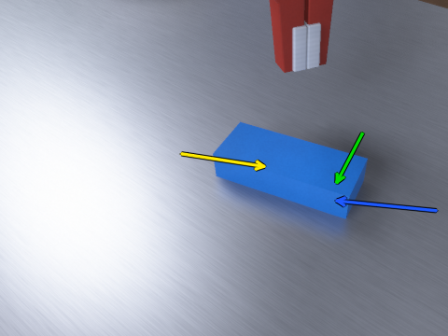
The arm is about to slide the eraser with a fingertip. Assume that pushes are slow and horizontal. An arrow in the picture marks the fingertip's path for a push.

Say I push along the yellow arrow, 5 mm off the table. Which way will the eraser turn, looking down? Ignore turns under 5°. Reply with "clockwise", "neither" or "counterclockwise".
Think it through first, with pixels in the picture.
The push goes from (182, 153) to (263, 166).
In the picture, it goes mostly right.
The center of mass is at (289, 167).
The push's line passes through the center of mass.
Pushing right, through the center of mass, slides it with almost no turn.
Answer: neither
